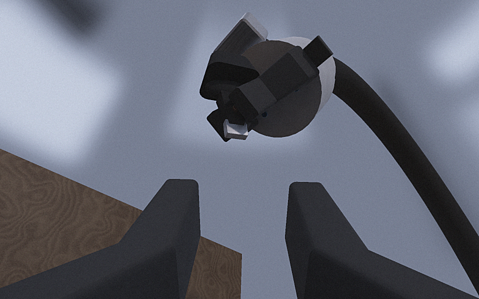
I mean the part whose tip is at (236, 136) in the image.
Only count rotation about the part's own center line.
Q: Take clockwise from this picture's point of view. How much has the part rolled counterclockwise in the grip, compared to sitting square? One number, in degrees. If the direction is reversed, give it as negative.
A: 20
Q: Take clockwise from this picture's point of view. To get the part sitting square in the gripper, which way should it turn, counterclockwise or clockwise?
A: Clockwise
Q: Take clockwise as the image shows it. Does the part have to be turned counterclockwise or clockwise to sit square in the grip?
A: Clockwise
